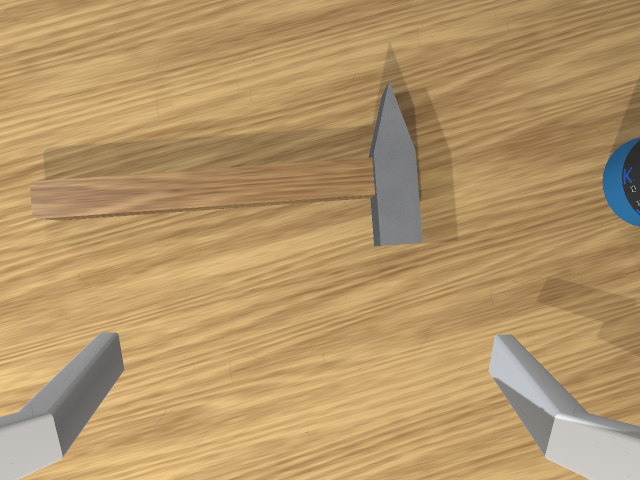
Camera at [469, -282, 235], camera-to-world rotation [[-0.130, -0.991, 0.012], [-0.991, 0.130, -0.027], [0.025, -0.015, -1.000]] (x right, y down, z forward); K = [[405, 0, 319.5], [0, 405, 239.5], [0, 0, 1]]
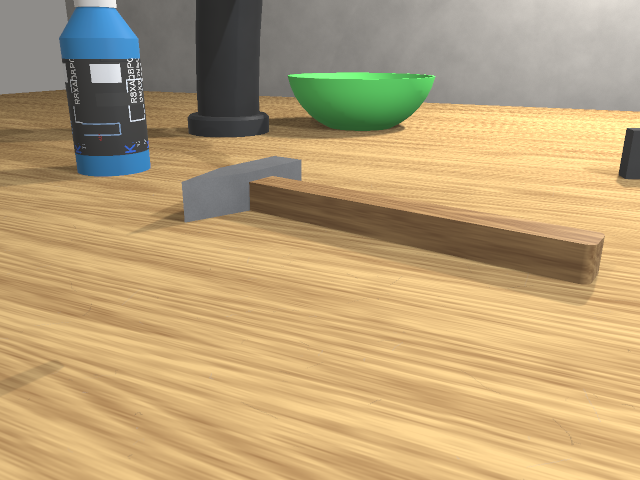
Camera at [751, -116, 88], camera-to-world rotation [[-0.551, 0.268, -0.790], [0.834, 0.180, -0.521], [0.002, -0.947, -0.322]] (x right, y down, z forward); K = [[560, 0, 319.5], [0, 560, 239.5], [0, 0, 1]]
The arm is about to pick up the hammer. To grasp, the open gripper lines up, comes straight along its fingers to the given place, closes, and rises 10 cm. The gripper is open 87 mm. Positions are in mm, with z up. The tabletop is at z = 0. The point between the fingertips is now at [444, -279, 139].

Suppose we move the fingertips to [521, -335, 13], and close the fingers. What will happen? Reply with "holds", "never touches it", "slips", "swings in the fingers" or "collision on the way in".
holds

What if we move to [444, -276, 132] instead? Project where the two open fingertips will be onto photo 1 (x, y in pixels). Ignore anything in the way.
[126, 345] and [469, 347]
